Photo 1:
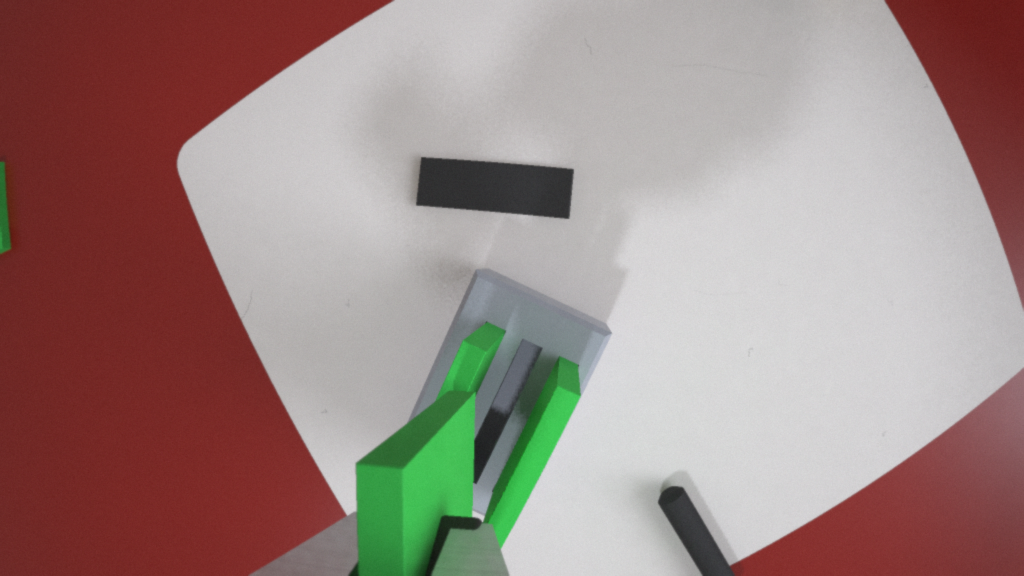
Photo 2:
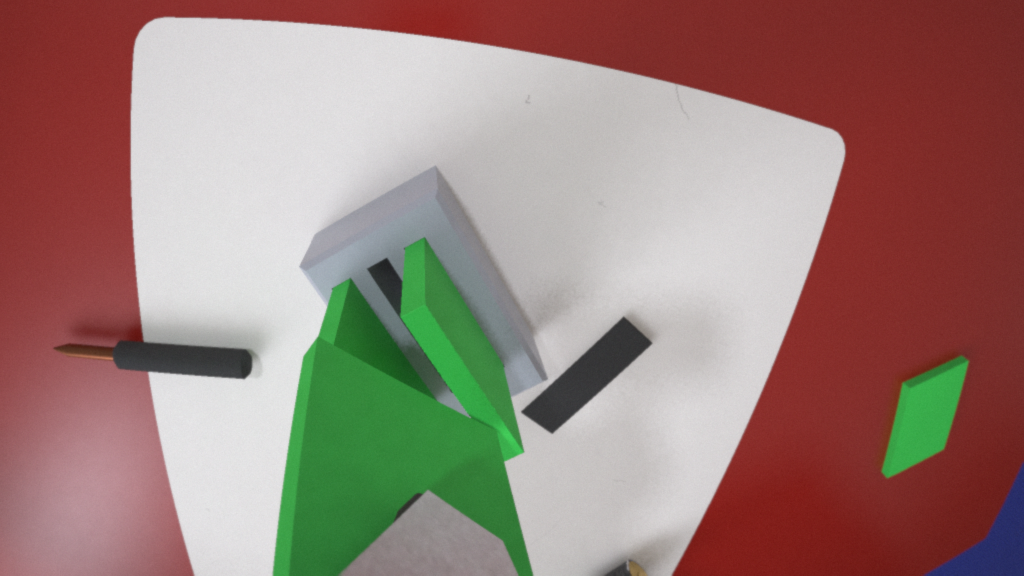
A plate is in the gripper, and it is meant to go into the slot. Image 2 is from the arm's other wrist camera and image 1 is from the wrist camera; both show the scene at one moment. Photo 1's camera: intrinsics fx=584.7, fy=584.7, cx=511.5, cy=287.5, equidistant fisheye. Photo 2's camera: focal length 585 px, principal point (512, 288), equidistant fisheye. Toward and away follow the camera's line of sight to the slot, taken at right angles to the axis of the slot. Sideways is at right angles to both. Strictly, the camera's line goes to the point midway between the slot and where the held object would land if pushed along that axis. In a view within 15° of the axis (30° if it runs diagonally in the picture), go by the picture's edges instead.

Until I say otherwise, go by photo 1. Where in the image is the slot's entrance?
(498, 414)
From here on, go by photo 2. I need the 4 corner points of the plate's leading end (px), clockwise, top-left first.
(317, 335), (496, 430), (480, 446), (303, 355)
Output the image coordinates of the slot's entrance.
(421, 329)
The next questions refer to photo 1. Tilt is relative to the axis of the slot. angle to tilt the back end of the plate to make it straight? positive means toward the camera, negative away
-5°
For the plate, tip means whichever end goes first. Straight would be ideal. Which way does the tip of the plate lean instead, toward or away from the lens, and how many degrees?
Away from the lens, 5°
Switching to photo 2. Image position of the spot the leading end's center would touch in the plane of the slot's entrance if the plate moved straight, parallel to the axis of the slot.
(407, 306)
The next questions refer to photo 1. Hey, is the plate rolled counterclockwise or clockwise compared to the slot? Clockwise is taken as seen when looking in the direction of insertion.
Counterclockwise
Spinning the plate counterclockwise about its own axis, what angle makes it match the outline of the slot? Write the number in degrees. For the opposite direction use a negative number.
-23
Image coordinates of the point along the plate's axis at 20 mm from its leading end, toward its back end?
(446, 518)
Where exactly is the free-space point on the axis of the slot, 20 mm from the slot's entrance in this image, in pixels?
(490, 432)
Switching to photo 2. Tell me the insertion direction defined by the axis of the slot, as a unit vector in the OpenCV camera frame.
[-0.14, -0.42, 0.90]
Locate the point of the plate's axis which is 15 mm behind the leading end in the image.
(408, 443)
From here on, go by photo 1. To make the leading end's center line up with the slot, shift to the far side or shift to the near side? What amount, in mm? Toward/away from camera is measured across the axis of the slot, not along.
8.5 mm to the near side
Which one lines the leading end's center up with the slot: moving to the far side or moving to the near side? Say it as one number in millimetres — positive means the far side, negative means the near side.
-8.5
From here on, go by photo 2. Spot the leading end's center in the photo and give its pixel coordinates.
(405, 396)
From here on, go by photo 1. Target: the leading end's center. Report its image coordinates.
(460, 490)
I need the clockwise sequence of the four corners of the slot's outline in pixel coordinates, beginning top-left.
(522, 338), (542, 347), (476, 484), (457, 475)
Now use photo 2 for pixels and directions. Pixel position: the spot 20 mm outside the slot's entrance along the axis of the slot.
(421, 365)
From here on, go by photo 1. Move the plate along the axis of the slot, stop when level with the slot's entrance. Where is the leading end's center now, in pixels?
(485, 436)
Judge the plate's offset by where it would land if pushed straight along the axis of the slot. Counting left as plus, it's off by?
0.7 mm
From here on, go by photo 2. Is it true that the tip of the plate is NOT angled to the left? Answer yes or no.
no
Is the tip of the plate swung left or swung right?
It's swung left.
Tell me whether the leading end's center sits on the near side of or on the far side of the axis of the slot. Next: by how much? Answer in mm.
7.6 mm to the near side
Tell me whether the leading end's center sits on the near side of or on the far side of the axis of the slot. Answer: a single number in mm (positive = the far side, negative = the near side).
-7.6
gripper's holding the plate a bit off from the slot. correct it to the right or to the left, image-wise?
to the right
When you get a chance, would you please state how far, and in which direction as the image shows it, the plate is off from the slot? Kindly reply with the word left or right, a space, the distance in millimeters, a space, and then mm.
left 4.0 mm
